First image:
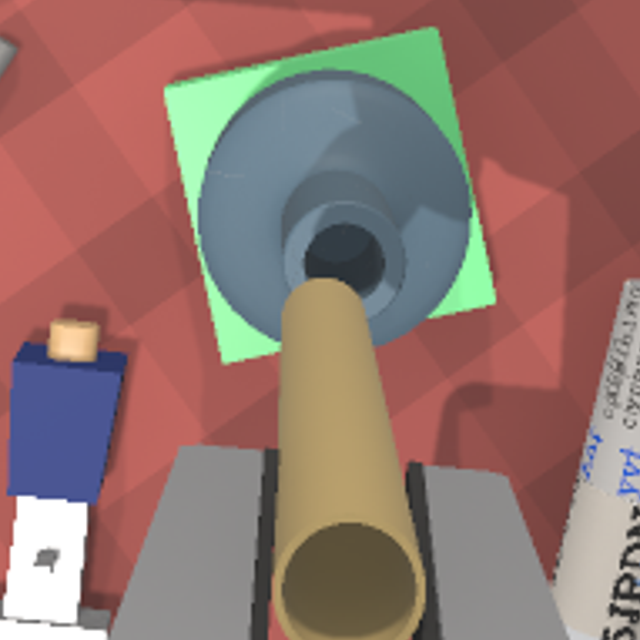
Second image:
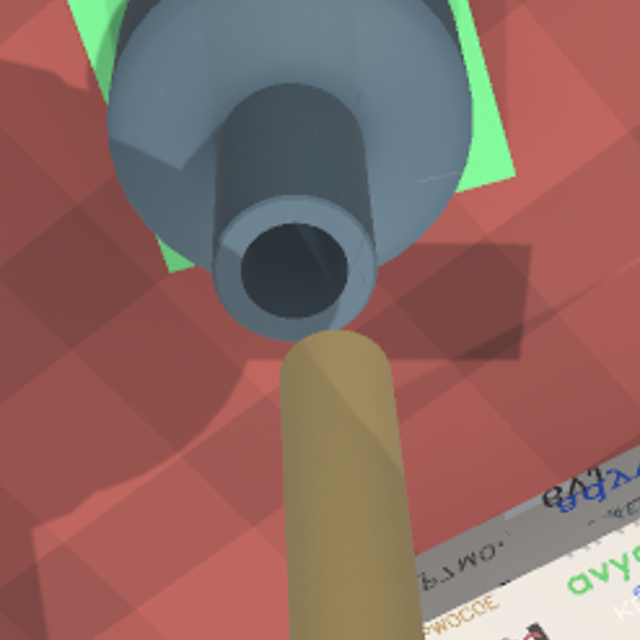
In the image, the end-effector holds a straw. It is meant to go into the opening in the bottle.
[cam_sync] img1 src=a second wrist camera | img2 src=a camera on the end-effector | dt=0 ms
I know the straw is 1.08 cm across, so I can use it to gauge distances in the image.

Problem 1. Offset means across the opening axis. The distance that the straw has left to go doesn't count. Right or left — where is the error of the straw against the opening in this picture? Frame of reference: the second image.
Right

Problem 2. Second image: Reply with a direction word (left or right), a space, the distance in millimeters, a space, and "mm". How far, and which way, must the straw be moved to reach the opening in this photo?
left 3.6 mm

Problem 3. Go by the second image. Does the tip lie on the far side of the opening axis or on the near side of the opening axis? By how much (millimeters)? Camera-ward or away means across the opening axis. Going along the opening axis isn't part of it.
2.0 mm to the near side

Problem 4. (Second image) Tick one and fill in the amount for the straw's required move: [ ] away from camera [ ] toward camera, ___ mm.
Away from camera, 2.0 mm

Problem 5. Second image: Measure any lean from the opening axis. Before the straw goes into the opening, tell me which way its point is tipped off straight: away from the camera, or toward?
Toward

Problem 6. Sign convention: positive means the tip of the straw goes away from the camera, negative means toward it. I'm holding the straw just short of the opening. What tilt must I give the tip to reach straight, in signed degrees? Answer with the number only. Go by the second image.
2

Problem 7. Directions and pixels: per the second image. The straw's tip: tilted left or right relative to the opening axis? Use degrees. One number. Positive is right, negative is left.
-1
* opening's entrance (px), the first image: x=344, y=263
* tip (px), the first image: x=323, y=320
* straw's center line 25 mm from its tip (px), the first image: x=327, y=363
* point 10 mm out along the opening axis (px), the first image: x=347, y=278
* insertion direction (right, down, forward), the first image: [-0.04, -0.01, 1.00]
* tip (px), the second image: x=335, y=377
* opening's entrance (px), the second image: x=294, y=271
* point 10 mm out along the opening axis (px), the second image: x=295, y=316
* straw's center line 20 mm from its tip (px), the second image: x=345, y=501
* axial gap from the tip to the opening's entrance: 26.1 mm
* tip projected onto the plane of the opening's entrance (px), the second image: x=327, y=253
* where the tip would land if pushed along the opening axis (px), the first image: x=318, y=277
